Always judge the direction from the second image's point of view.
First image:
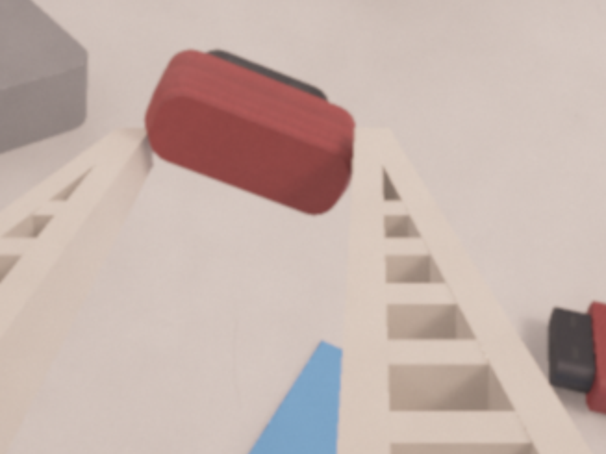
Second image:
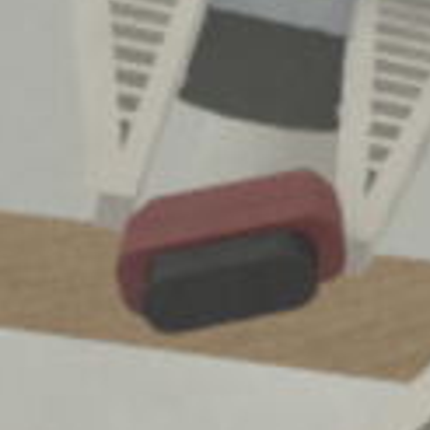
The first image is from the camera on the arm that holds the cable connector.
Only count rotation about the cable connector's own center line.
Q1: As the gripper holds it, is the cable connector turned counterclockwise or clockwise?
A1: counterclockwise
